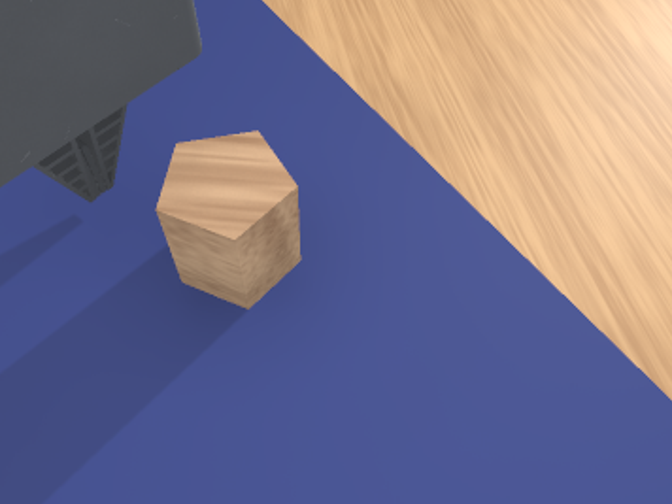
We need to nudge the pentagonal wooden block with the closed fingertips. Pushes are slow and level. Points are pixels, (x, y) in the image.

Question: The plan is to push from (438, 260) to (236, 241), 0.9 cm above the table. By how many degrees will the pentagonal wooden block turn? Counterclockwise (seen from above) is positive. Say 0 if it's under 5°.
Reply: 0
